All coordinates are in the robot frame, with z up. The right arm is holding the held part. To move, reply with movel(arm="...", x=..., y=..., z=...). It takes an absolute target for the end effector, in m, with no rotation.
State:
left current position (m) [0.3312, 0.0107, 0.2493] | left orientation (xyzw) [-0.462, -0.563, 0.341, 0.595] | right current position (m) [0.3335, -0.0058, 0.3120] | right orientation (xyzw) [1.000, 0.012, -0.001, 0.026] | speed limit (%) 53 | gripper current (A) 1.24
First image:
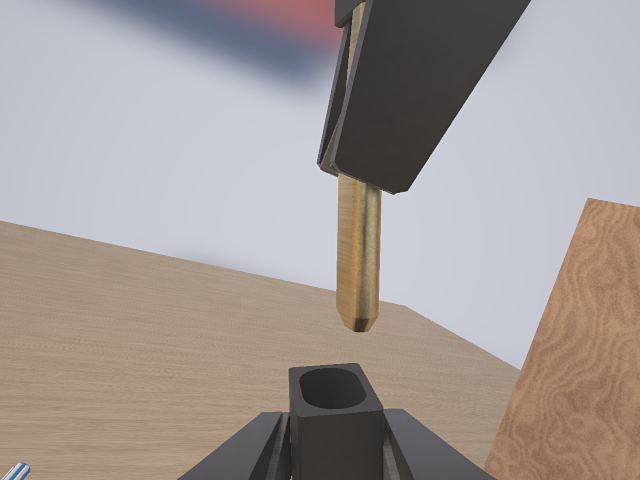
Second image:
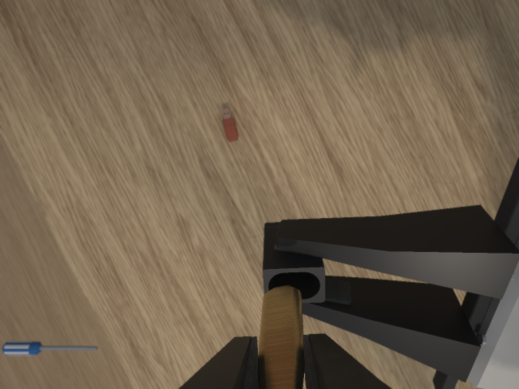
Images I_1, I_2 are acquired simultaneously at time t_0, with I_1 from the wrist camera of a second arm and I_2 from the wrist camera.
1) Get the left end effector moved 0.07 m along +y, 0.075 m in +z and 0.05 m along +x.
movel(arm="left", x=0.3812, y=0.0807, z=0.3243)
